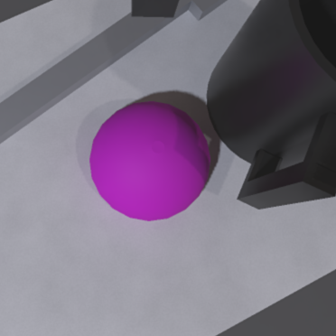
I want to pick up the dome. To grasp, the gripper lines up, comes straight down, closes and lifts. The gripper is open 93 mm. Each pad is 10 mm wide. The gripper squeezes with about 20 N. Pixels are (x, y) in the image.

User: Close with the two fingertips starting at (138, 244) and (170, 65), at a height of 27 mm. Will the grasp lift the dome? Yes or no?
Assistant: No
